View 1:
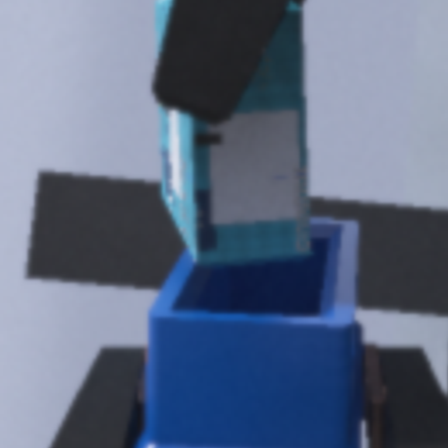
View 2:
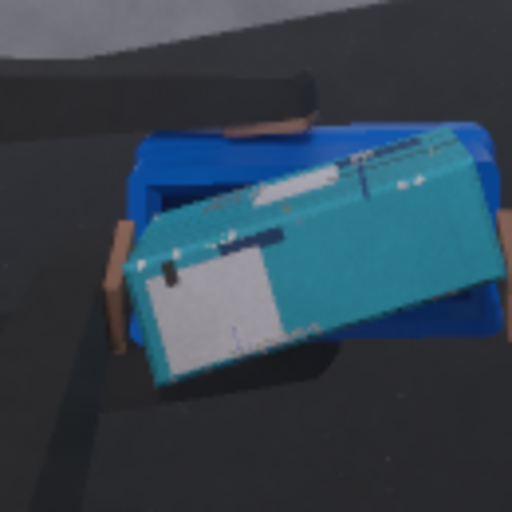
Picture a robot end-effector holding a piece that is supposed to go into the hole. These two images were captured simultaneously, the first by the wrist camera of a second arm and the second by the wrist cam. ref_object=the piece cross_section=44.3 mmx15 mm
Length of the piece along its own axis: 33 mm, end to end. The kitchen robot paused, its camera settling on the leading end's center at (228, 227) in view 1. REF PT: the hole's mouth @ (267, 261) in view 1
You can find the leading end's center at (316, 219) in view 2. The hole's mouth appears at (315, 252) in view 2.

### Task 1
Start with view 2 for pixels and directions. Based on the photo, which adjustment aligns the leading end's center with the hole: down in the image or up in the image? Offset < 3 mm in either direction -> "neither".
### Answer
down
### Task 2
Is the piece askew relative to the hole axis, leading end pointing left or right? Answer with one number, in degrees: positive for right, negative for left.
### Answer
0
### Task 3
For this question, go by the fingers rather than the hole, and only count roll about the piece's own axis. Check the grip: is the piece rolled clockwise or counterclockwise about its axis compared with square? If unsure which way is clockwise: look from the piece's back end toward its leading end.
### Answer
counterclockwise
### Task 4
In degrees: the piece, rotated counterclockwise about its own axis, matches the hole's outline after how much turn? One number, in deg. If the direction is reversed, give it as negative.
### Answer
-16
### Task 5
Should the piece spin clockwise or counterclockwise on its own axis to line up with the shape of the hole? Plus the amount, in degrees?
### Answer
clockwise, 16°
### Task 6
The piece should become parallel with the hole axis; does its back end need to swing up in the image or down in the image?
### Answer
down
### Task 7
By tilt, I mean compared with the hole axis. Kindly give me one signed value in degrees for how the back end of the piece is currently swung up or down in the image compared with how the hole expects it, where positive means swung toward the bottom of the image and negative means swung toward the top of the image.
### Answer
-3°
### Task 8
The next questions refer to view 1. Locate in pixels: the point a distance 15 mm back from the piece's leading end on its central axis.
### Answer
(224, 126)
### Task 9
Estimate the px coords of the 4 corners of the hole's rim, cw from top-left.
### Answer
(229, 222), (330, 226), (318, 312), (187, 306)
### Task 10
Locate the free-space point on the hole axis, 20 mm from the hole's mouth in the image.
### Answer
(270, 126)
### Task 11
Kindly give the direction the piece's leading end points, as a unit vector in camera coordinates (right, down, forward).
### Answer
[0.03, 1.00, 0.07]
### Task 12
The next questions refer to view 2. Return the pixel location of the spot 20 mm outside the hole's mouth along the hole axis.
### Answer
(314, 293)
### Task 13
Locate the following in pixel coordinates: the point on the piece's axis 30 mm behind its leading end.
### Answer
(316, 267)
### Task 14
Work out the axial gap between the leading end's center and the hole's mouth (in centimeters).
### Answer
0.5 cm
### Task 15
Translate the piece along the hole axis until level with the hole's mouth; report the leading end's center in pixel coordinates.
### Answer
(317, 211)
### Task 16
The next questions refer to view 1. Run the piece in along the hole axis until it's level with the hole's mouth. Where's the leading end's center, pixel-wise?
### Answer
(227, 258)
